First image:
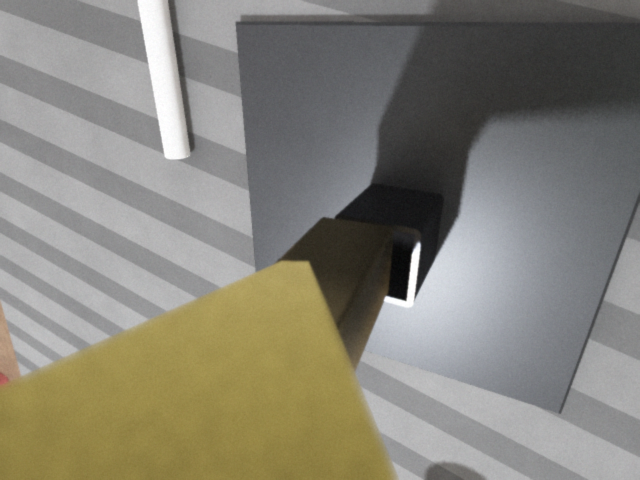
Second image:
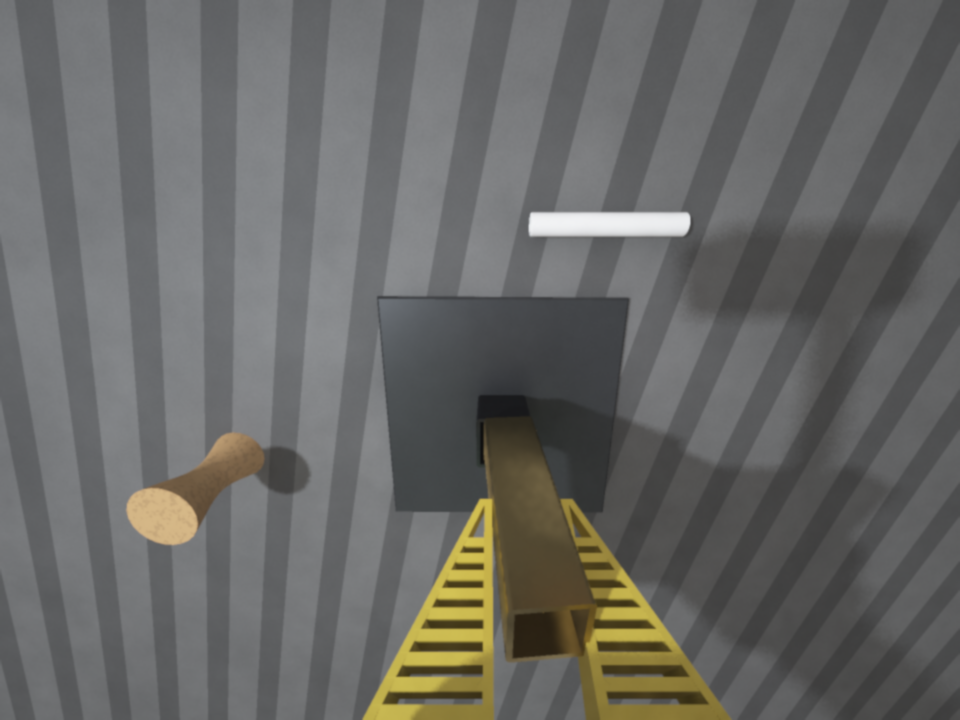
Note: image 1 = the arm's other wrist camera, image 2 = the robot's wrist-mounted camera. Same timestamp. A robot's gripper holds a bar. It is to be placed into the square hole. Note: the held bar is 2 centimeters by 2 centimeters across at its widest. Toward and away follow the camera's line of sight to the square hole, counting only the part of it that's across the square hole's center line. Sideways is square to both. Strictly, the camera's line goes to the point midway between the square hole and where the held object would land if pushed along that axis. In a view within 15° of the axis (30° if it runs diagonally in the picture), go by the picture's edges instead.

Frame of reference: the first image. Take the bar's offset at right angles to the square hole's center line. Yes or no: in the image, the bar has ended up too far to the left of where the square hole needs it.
Yes
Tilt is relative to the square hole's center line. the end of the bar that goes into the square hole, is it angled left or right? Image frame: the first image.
left
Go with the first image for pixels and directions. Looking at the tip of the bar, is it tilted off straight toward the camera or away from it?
Away
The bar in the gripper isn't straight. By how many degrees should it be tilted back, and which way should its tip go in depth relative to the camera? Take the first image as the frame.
7°, tip toward the camera
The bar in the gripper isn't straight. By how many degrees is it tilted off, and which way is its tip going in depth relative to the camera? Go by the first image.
7°, tip away from the camera
